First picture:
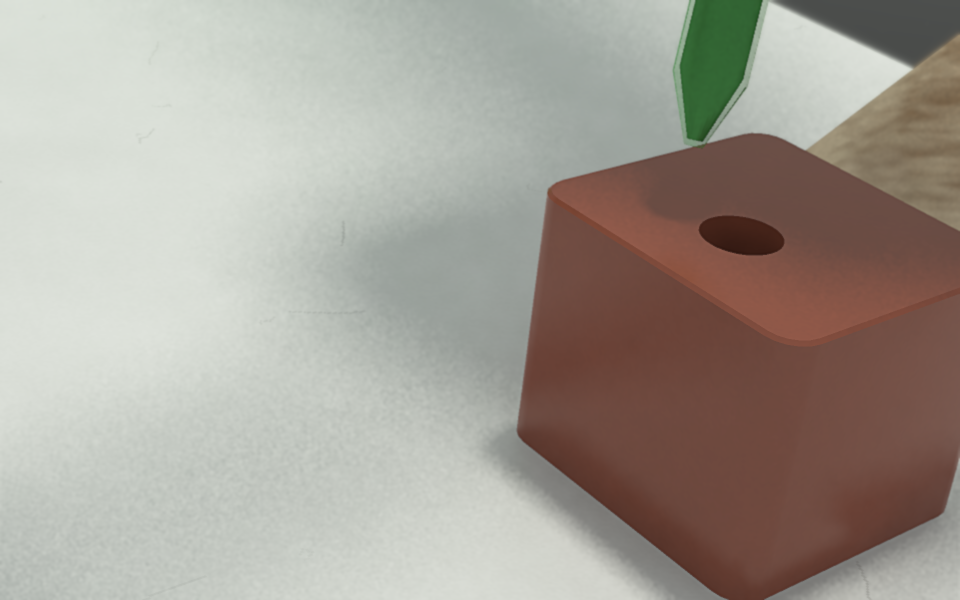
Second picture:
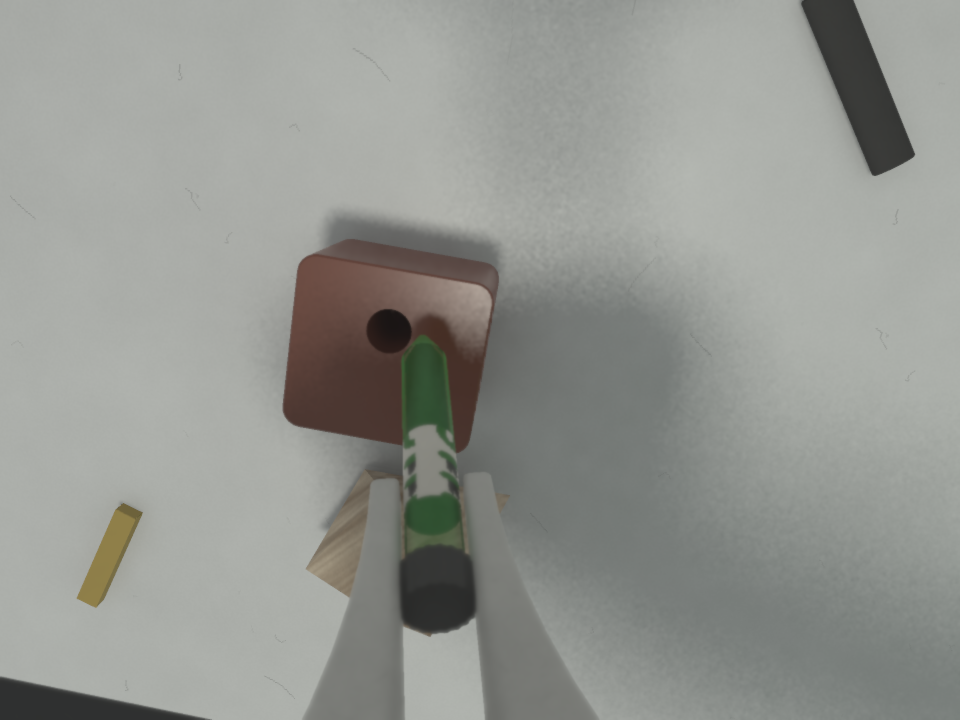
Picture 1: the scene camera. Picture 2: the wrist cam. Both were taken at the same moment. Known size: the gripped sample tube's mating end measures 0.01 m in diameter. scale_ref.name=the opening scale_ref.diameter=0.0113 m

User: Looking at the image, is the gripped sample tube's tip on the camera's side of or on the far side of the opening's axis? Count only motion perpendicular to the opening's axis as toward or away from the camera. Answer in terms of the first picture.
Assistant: far side
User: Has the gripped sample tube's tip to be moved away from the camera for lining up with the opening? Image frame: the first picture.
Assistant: no
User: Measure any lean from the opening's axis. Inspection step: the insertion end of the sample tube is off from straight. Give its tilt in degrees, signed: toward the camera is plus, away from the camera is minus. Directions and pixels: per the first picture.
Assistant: 22°
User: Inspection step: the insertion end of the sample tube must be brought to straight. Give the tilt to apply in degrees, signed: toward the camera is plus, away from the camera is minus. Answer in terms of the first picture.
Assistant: -22°
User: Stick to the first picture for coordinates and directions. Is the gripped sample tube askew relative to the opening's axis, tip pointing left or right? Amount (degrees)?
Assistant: left, 4°
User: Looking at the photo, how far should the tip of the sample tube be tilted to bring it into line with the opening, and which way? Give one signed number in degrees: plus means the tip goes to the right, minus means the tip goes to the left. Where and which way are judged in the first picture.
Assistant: 4°
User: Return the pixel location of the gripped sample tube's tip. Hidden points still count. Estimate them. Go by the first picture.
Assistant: (693, 146)
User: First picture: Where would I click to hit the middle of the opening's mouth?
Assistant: (741, 235)
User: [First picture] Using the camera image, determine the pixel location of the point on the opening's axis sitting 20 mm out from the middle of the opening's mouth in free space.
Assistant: (768, 93)
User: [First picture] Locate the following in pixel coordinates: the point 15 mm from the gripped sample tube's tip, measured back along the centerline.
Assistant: (720, 33)
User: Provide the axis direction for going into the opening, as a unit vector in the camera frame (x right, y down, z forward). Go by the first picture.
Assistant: [-0.10, 0.87, 0.49]
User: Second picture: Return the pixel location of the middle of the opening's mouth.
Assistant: (388, 331)
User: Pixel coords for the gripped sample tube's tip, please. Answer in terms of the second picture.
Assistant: (422, 339)
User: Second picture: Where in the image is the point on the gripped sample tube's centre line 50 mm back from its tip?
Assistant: (431, 491)
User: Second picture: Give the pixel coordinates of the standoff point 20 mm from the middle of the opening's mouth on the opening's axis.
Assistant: (373, 350)
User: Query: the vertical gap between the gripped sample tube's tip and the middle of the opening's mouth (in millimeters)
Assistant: 9.2 mm
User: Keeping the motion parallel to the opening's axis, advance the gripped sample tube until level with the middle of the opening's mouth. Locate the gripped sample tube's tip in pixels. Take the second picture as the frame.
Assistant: (427, 331)
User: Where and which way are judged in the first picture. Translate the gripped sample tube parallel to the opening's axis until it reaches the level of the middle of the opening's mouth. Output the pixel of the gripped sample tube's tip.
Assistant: (682, 208)
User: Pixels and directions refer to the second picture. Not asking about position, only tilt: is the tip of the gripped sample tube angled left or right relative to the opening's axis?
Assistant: left
